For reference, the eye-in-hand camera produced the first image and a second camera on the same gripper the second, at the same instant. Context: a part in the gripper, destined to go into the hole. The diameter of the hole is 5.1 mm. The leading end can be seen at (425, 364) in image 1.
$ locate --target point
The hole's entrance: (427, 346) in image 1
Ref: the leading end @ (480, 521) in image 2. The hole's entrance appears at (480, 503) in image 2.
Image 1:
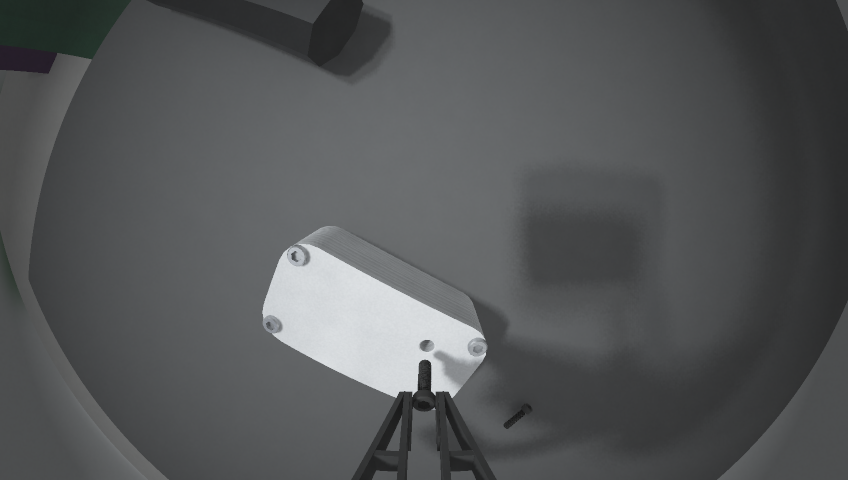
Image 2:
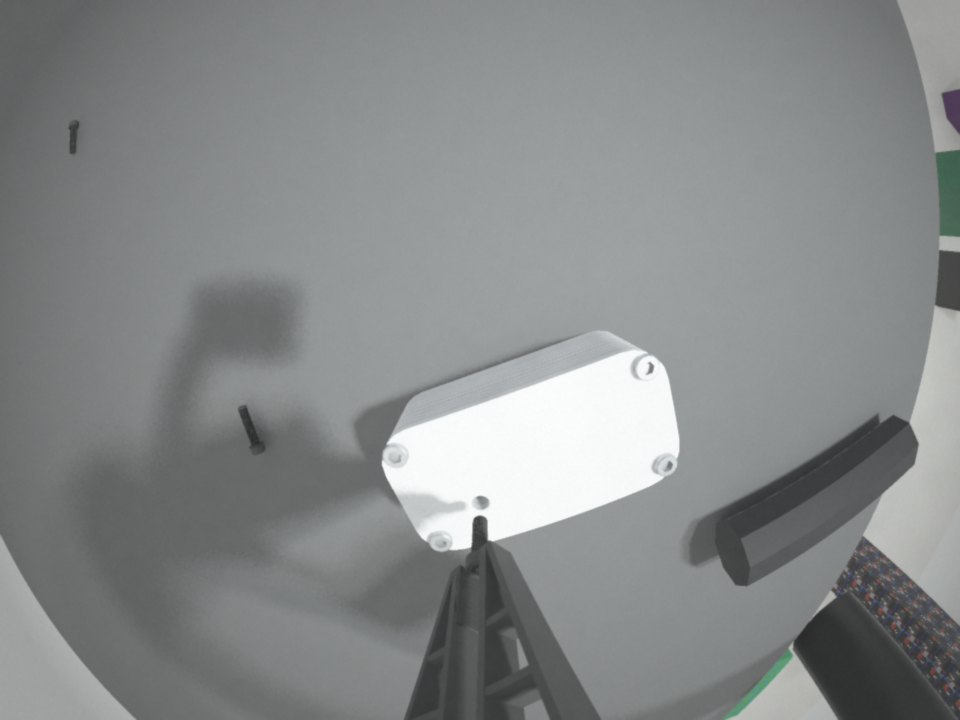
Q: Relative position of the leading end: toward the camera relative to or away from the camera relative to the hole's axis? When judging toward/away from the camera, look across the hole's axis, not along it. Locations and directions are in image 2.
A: toward
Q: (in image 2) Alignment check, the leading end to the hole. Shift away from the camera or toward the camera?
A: away
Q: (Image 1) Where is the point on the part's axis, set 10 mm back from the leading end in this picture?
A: (424, 385)
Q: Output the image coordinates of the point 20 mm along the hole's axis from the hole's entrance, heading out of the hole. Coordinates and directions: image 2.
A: (480, 552)
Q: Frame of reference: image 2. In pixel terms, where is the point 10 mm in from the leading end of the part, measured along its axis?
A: (479, 545)
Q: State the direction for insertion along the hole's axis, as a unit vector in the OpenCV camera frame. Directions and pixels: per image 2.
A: [0.00, -0.23, 0.97]
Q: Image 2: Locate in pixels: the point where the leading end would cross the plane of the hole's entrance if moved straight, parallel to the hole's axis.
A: (480, 500)
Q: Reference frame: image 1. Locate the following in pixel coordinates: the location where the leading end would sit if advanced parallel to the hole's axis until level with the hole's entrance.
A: (424, 348)
